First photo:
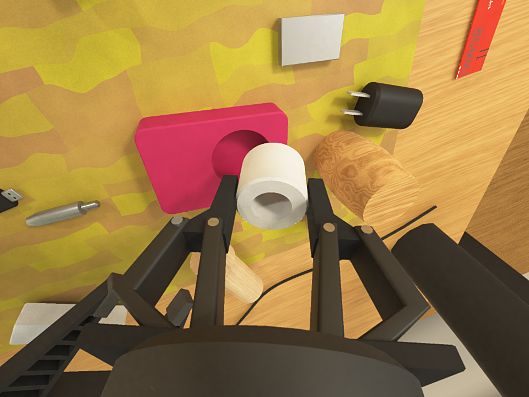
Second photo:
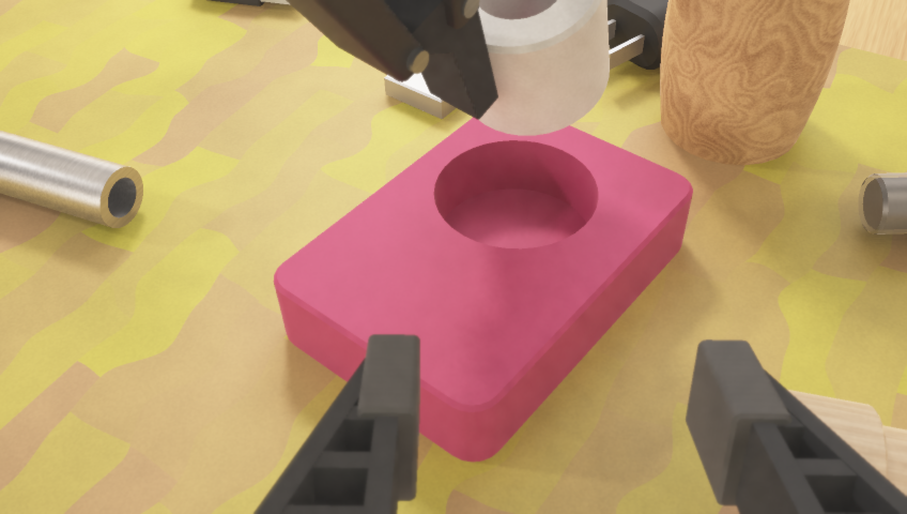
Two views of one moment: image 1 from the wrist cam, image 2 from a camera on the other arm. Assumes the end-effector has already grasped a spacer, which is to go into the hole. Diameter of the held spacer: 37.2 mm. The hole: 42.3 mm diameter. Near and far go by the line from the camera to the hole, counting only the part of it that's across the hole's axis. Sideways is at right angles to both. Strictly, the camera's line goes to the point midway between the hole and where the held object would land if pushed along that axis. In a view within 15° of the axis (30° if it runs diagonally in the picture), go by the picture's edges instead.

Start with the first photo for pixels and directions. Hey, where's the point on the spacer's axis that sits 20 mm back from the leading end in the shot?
(272, 192)

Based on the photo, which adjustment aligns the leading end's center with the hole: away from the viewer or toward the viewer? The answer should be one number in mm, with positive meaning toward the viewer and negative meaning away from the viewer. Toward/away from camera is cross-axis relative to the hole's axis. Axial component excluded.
0.0

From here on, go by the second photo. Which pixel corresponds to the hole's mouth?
(515, 191)

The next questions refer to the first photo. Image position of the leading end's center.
(273, 170)

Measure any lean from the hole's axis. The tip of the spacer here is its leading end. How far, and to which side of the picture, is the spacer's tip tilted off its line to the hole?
20° to the right

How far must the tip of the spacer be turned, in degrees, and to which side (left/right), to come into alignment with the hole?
20 degrees, left

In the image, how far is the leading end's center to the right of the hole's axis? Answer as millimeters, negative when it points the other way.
14.0

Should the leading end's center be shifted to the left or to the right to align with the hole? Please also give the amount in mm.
14.0 mm left

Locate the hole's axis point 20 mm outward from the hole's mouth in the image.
(249, 175)

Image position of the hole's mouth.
(242, 159)

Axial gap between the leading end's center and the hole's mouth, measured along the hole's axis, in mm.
26.9 mm

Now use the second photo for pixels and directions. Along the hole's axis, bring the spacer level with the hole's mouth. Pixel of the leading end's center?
(529, 158)

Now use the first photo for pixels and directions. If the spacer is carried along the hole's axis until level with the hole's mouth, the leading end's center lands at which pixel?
(260, 150)

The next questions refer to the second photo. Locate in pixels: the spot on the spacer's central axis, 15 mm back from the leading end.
(526, 32)

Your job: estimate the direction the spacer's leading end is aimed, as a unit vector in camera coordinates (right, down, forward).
[0.18, 0.44, 0.88]

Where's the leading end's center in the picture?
(533, 72)

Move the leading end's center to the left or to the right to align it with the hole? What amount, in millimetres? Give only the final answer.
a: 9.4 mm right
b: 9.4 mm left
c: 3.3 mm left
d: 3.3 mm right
c

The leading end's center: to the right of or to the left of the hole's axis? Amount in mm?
3.3 mm right
